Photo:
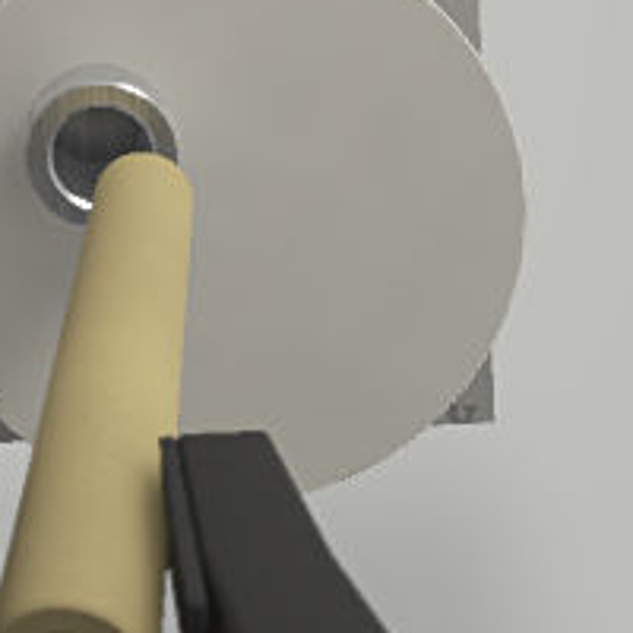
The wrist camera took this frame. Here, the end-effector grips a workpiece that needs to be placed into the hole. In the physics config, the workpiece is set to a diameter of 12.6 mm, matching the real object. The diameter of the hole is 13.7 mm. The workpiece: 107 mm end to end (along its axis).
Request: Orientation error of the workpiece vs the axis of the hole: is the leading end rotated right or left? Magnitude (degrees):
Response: Right, 7.2°
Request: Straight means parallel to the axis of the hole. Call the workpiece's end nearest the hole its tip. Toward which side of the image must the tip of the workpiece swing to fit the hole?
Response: Left
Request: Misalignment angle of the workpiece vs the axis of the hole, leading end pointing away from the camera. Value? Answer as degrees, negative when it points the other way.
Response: -0.9
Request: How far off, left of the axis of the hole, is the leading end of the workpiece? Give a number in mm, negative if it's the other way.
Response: -4
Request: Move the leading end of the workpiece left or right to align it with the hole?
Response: Left
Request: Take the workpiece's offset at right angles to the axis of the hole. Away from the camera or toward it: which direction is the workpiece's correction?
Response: Toward the camera.
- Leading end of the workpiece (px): (143, 199)
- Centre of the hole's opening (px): (102, 157)
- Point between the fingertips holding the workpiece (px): (76, 496)
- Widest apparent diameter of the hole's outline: 102 px
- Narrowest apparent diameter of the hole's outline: 97 px
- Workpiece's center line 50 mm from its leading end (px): (119, 355)
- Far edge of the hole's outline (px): (113, 204)
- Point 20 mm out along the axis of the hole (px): (110, 198)
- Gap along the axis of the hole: 9 mm
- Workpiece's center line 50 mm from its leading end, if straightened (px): (179, 338)
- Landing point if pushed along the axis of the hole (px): (138, 179)
